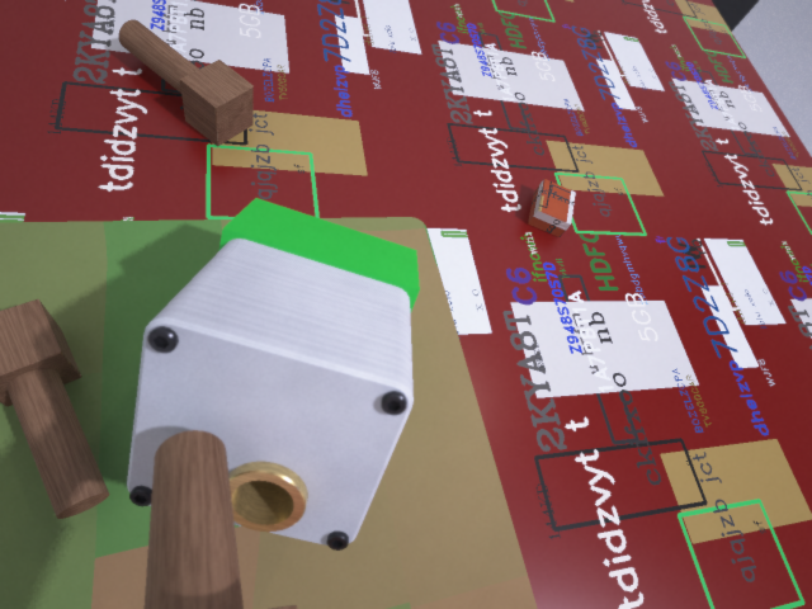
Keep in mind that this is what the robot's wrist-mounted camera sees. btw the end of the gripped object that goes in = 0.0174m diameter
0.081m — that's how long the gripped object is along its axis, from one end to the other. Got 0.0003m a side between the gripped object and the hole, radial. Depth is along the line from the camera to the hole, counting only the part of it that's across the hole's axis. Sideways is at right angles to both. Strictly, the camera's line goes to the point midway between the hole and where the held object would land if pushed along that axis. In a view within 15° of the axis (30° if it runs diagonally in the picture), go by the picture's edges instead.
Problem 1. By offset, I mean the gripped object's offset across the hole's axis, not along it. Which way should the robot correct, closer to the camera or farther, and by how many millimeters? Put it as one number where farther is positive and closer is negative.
+13 mm

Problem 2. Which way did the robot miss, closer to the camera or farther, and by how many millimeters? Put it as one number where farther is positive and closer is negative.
-13 mm

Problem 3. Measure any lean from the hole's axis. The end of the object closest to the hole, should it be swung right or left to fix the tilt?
It should be swung right.

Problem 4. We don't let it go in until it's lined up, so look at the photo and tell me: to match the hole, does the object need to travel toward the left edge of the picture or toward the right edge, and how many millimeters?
Toward the right edge, 23 mm

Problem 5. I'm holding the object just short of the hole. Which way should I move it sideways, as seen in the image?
Right.

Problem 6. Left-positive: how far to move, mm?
-23 mm
